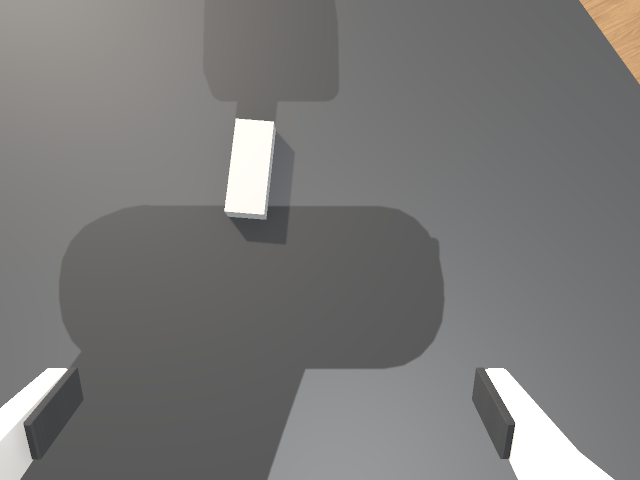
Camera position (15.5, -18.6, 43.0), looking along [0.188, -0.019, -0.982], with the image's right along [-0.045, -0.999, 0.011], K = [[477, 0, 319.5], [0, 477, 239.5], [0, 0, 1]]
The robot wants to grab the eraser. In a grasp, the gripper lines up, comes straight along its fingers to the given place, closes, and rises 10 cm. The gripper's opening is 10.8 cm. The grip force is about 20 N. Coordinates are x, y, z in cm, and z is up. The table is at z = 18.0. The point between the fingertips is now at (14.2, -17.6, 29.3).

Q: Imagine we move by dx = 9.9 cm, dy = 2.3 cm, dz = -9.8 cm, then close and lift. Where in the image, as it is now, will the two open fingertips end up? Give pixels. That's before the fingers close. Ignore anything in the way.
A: (137, 165) and (347, 166)

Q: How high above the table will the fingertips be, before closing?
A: 1.6 cm

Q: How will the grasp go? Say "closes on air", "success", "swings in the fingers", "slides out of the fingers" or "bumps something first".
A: closes on air

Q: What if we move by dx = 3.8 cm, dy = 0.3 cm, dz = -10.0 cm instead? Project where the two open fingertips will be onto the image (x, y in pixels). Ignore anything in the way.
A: (174, 283) and (392, 283)

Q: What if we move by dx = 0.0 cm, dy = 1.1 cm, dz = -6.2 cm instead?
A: (128, 368) and (397, 368)

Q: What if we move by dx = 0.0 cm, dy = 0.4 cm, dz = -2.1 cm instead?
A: (101, 376) and (440, 376)
